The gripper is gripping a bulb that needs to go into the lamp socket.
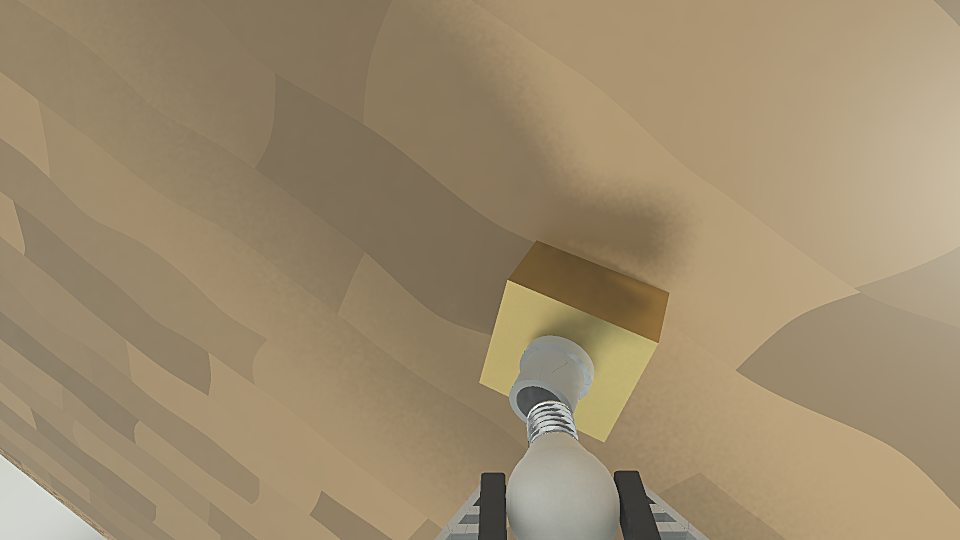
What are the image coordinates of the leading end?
(550, 418)

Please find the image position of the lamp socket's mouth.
(539, 406)

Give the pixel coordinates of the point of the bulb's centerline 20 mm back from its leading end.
(557, 470)

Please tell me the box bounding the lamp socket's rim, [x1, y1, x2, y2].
[516, 386, 564, 425]

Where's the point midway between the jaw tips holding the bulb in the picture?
(559, 483)

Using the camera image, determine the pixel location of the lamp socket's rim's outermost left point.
(517, 394)

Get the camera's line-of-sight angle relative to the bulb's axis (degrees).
39.1

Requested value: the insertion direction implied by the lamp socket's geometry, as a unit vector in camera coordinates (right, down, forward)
[0.40, -0.48, 0.78]

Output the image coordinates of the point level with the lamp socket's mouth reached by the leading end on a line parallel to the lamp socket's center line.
(554, 407)

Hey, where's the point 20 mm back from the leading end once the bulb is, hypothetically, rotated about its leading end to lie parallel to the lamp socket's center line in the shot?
(527, 472)

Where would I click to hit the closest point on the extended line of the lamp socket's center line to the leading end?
(534, 416)

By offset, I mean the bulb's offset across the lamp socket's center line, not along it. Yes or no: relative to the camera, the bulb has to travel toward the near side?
No

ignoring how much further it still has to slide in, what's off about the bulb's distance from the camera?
it's too close

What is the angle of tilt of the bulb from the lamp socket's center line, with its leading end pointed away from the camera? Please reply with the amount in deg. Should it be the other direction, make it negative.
13.9

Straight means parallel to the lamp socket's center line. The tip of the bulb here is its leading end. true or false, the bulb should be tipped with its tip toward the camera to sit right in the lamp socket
true

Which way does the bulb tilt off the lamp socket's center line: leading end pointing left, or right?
Left
